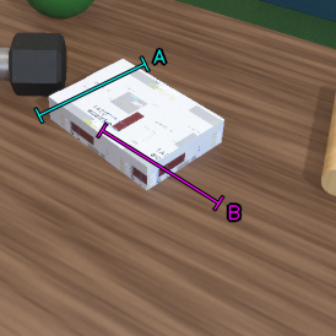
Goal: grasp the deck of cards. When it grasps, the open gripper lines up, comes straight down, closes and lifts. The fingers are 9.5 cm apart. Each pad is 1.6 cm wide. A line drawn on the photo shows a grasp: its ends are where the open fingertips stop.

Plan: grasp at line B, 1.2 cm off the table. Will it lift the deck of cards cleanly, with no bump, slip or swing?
No
